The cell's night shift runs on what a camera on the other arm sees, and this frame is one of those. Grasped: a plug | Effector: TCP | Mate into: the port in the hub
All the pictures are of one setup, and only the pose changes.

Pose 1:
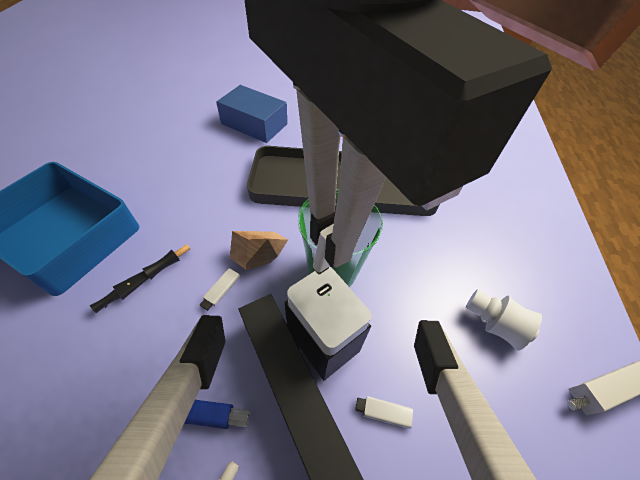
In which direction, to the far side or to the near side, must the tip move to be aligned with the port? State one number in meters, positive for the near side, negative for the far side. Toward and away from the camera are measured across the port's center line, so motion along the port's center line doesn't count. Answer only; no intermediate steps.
0.0029
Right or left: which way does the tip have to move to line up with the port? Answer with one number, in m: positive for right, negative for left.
0.0030
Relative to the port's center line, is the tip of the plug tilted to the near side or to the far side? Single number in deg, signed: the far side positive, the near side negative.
0
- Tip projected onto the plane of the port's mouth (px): (320, 285)

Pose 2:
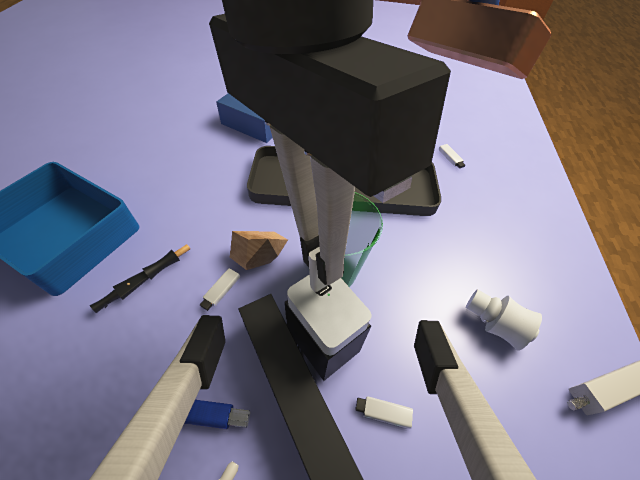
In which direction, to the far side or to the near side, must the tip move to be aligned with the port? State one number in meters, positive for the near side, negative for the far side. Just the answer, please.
-0.0025
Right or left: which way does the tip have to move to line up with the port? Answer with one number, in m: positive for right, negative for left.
0.0025
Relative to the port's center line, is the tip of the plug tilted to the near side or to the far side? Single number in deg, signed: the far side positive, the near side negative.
-3
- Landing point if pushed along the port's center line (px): (320, 292)

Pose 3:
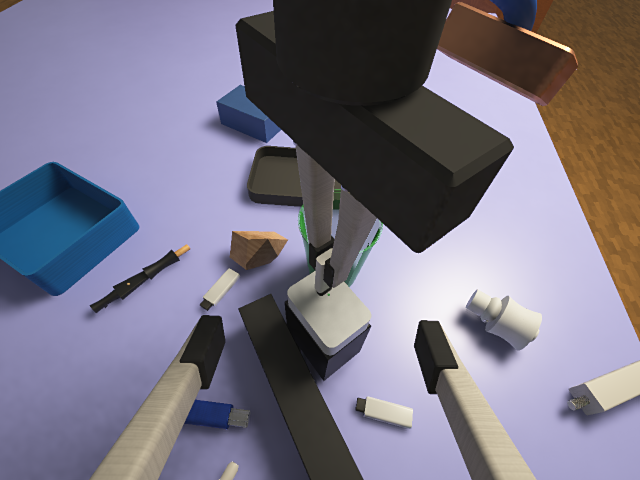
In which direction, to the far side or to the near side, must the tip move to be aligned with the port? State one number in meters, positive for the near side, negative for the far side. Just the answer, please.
0.0000
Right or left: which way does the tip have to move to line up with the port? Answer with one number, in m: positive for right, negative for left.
0.0000
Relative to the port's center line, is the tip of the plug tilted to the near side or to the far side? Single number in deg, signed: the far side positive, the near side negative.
0
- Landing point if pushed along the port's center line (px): (324, 289)

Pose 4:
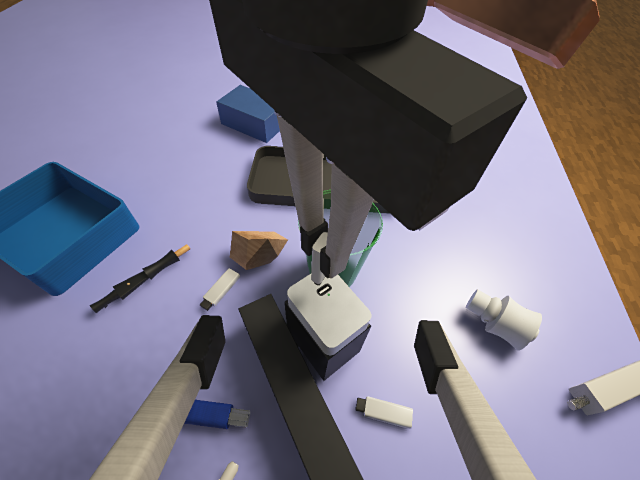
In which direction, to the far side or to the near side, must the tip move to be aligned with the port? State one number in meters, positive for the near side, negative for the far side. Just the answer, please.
-0.0015
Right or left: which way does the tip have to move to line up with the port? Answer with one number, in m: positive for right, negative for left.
0.0039
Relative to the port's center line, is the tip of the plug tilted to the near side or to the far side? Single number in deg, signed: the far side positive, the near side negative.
0
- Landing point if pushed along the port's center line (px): (318, 290)

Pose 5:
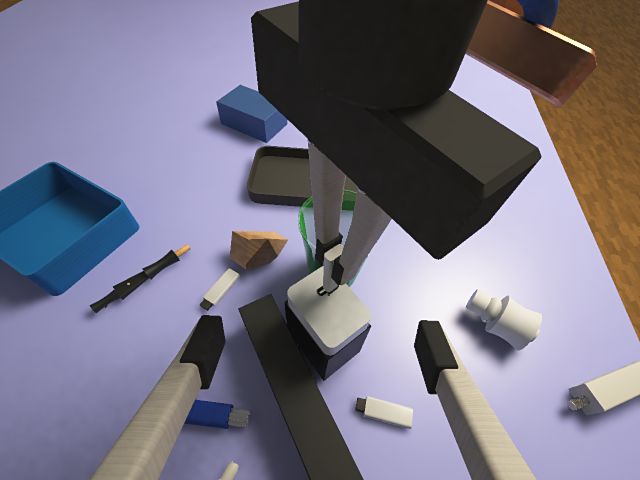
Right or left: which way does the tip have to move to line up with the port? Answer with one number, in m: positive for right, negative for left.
-0.0061
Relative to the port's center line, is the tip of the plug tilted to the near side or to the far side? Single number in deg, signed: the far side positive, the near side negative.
-3
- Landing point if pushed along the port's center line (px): (332, 290)

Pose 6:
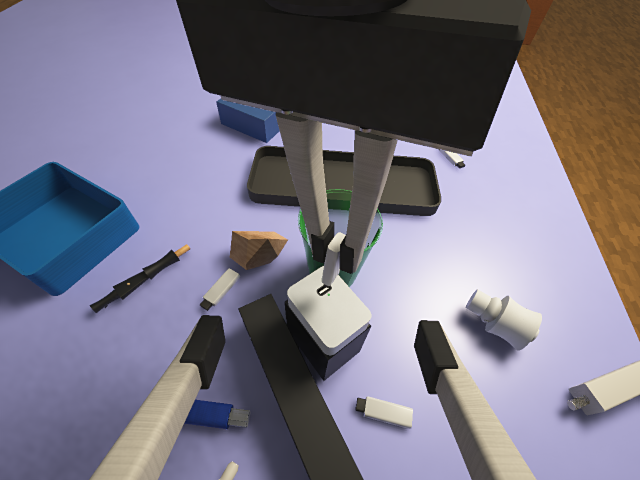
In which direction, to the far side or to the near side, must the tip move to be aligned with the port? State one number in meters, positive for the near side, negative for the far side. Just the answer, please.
-0.0033
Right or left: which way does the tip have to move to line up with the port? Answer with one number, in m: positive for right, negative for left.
-0.0029
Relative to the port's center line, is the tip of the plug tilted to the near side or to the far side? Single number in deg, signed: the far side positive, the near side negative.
-3
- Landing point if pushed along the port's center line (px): (327, 294)

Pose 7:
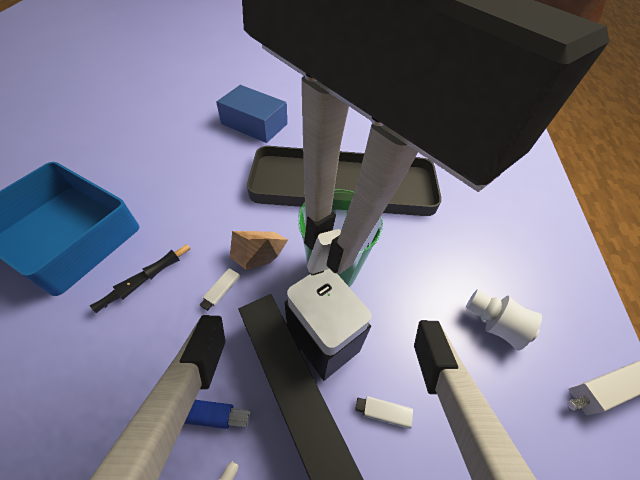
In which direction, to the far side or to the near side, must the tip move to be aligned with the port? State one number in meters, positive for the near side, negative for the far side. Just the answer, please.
-0.0022
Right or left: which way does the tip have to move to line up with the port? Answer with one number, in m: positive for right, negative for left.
0.0065
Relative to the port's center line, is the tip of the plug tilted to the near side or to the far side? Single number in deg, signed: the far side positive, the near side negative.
5
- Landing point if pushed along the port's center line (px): (315, 291)
